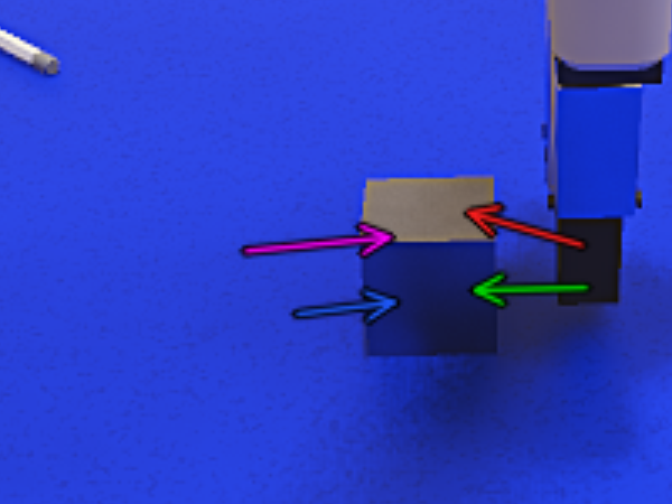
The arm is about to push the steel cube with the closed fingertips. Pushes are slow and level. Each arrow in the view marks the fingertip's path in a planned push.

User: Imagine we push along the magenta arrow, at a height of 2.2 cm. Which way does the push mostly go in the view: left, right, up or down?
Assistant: right

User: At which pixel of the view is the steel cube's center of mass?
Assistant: [431, 266]

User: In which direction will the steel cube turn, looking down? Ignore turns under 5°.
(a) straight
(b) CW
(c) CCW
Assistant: b
